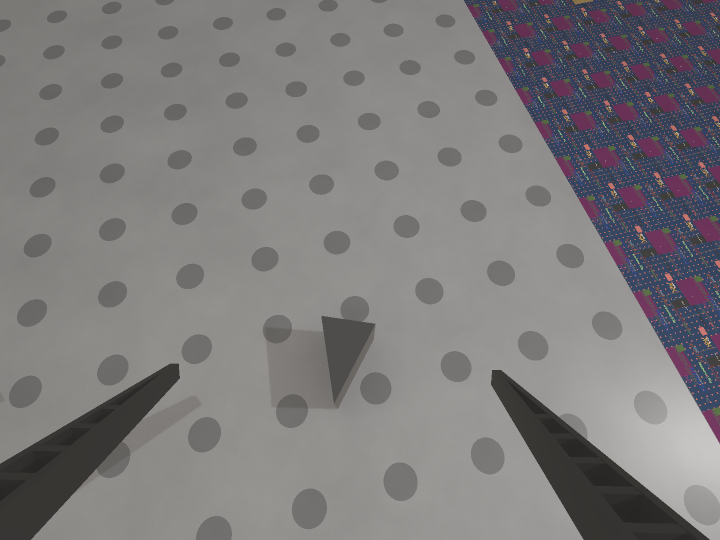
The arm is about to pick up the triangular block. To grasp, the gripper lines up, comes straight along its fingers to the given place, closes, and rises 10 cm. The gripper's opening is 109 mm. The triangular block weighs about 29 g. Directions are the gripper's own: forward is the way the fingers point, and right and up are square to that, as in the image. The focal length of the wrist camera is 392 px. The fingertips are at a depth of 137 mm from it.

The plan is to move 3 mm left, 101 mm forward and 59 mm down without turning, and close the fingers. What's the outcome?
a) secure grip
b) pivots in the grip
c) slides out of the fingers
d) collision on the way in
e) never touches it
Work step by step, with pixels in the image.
Open fingertips: (256, 386) and (428, 389)
Their height above the table: 14 mm
Way in: clear.
The fingers overlap it by 23 mm from their tips.
Width at the pads: 9 mm
Once gripped, the pads press on it about 20° from head-on.
Weight: about 29 g
Center of mass: (345, 352)
The pads can hold that.
Answer: a
